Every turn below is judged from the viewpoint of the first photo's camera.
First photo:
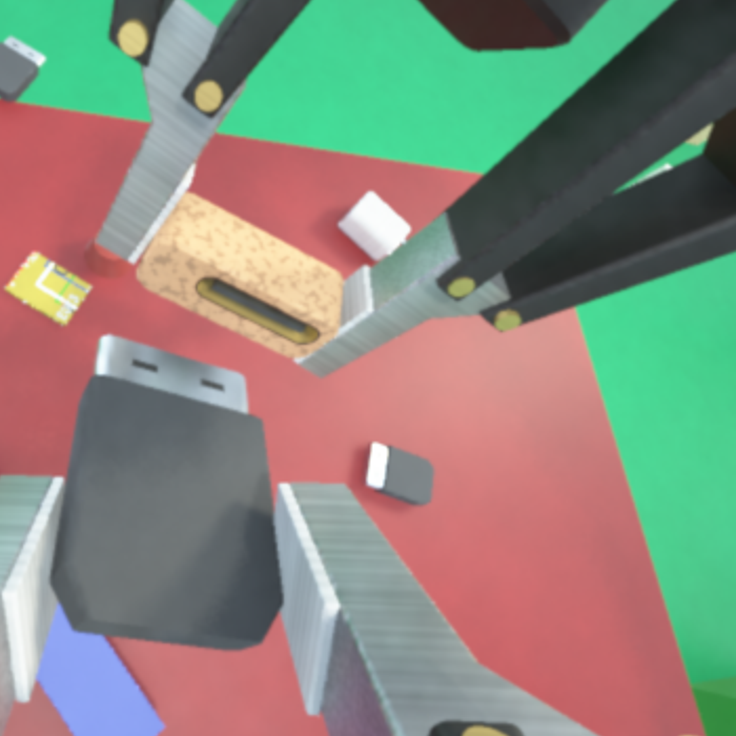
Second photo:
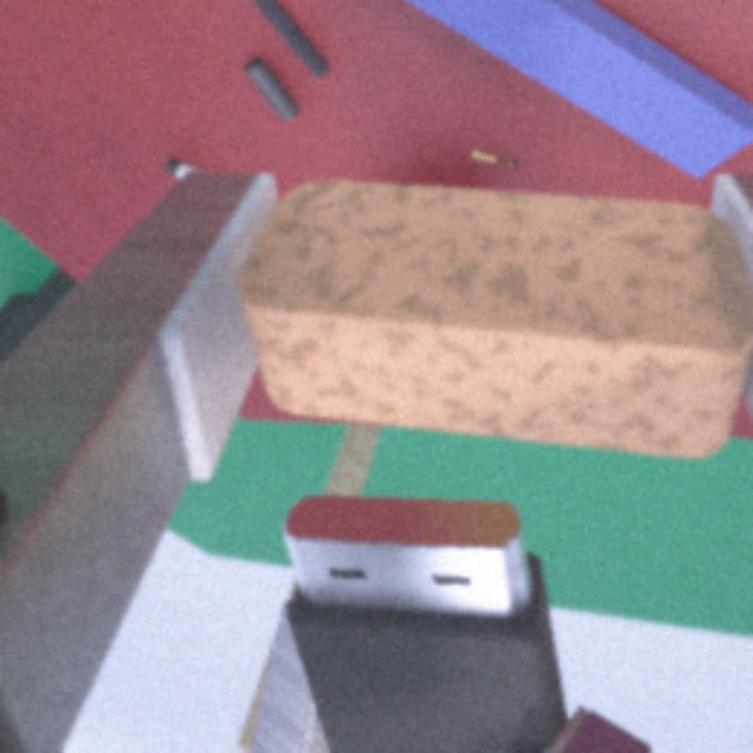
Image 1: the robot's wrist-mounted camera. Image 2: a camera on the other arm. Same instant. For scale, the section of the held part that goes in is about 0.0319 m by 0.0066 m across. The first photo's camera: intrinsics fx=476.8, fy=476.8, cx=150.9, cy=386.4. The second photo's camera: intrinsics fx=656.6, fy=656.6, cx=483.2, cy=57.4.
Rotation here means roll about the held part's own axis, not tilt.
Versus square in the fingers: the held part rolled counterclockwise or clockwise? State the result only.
clockwise
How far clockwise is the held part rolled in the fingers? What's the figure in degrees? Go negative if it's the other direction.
23
